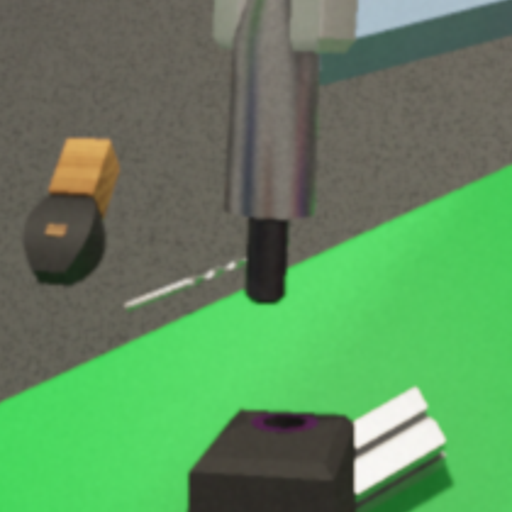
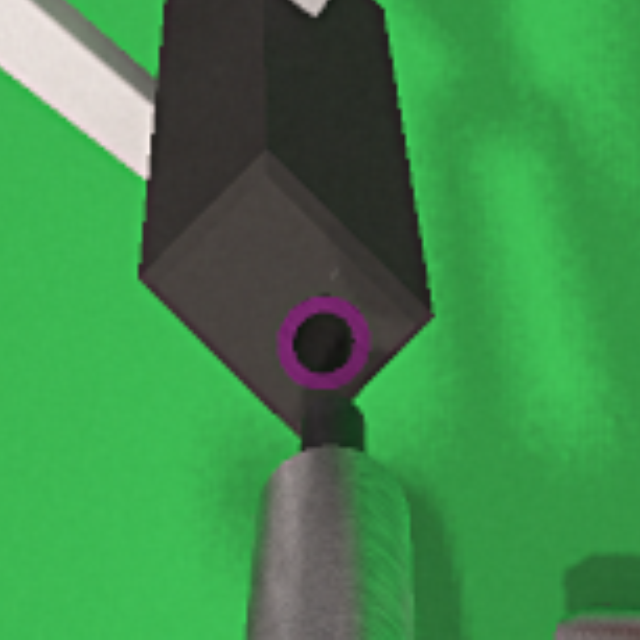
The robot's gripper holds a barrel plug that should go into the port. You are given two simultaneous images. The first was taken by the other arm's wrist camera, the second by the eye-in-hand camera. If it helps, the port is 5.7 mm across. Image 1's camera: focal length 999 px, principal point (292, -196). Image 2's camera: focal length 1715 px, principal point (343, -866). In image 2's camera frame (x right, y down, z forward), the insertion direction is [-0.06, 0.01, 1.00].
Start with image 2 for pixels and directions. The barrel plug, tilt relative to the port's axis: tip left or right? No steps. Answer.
right
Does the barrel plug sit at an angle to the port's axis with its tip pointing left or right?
right
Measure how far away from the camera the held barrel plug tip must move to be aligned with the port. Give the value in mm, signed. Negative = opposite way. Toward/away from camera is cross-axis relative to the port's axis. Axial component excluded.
3.2
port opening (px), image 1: (284, 422)
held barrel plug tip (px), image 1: (264, 301)
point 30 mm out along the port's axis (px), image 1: (286, 173)
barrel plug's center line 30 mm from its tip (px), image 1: (275, 64)
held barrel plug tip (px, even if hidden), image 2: (333, 421)
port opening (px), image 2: (323, 342)
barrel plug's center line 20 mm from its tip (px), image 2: (330, 624)
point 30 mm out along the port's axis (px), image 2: (342, 617)
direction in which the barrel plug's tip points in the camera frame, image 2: [0.01, 0.01, 1.00]
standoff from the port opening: 14.3 mm
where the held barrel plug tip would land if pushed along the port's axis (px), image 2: (325, 307)
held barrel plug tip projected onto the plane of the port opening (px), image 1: (263, 426)
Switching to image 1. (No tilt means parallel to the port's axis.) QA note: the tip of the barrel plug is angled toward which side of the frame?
Left
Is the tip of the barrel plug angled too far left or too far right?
Too far left
